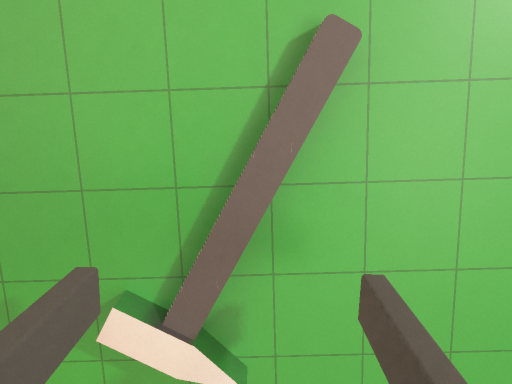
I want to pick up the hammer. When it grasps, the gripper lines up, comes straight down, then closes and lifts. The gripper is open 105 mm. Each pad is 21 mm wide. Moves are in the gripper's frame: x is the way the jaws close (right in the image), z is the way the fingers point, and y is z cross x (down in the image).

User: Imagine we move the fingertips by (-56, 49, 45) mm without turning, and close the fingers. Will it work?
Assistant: Yes.

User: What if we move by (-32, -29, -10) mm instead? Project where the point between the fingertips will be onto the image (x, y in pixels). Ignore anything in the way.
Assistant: (142, 230)

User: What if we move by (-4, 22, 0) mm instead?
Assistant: (218, 342)

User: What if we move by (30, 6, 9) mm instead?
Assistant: (300, 300)

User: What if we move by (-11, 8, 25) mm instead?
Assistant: (209, 285)

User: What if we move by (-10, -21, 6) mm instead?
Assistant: (206, 239)

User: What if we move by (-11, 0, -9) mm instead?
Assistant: (199, 303)

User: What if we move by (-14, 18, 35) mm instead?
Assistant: (206, 295)
